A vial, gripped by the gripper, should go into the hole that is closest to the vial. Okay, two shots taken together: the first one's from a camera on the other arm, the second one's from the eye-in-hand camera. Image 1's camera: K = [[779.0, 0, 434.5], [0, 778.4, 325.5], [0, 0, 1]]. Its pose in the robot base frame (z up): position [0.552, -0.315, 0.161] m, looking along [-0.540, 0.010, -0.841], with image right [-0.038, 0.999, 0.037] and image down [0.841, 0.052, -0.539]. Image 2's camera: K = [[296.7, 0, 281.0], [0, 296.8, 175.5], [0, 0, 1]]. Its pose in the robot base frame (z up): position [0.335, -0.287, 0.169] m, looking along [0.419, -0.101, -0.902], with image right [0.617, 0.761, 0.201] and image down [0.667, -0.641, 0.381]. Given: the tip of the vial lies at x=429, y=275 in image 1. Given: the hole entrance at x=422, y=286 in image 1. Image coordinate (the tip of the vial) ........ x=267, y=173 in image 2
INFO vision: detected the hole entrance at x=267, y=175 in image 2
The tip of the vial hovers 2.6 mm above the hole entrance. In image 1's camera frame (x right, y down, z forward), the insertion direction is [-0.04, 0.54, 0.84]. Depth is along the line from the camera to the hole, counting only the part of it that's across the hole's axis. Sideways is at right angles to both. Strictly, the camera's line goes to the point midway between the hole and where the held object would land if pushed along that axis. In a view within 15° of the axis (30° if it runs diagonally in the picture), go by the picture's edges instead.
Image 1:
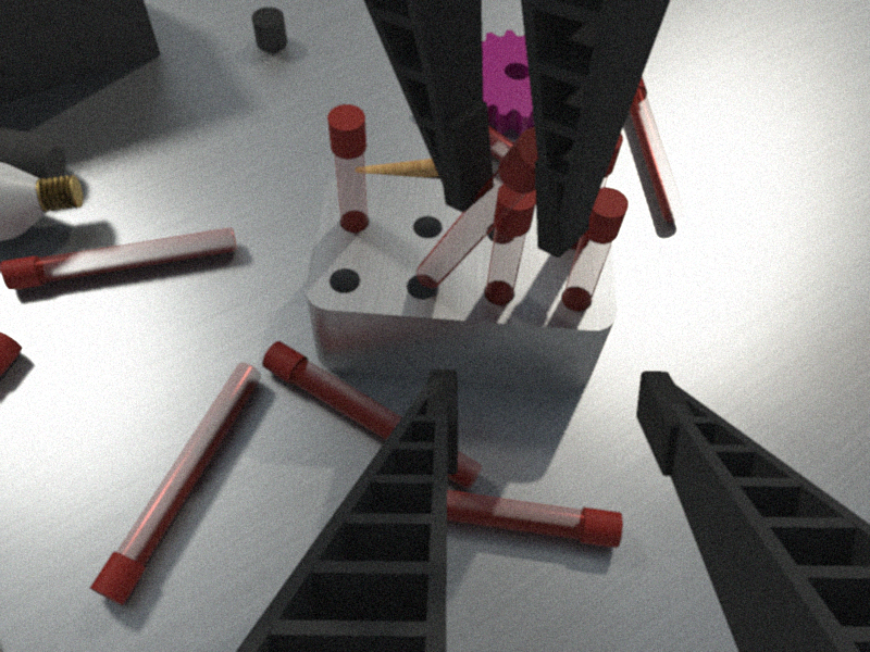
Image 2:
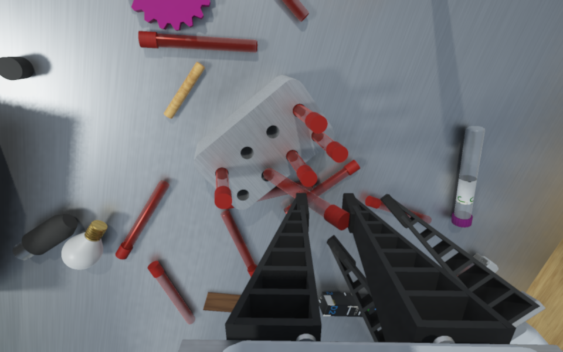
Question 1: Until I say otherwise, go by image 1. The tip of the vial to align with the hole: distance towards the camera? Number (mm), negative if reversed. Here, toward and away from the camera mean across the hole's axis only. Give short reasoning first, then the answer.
Image 1: tip at x=429, y=275, hole at x=422, y=286
Image 2: tip at x=267, y=173, hole at x=267, y=175
Let g be the gap along the axis, d the offset away from image 1's camera, and s the offset to the right in image 1
s ≈ 1.9 mm
In image 1 it looks 3.4 mm out along the axis: 0.58 g + 0.81 d - 0.01 s = 3.4
In image 2 it looks -1.6 mm out along the axis: 0.41 g - 0.86 d - 0.31 s = -1.6
Solving: g = 2.6 mm, d = 2.4 mm
So: 2.4

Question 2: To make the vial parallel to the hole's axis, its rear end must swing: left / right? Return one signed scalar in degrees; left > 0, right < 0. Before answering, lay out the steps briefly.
Tip at x=429, y=275
50 mm back along its center line: x=492, y=203
If it were straight, that would be at x=435, y=152
The difference has a component of 58.7 px right
At about 4.19 px/mm, that's 58.7 / 4.19 = 14.0 mm
Its rear end leans asin(14.0 / 50) = 16° that way, so its tip points left
So: 16

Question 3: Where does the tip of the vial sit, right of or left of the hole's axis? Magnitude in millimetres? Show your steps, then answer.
Tip at x=429, y=275, hole at x=422, y=286
Gap along the axis ≈ 2.6 mm
Pushed straight in, it lands at x=428, y=280
Its miss has a component of 6.6 px right
Scale that way ≈ 3.37 px/mm
Offset = 6.6 / 3.37 = 2.0 mm
So: right, 2.0 mm

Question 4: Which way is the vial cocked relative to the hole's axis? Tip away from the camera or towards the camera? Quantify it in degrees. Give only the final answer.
away, 15°

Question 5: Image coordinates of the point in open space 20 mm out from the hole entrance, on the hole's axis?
x=423, y=244

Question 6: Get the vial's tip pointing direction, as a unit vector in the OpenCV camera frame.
[-0.31, 0.28, 0.91]

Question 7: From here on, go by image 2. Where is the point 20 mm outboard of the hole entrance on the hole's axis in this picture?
x=272, y=187

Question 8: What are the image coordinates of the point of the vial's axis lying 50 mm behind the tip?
x=312, y=201

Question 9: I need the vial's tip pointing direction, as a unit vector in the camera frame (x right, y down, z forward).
[-0.55, -0.34, 0.76]

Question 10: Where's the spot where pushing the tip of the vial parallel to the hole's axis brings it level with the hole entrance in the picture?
x=267, y=171
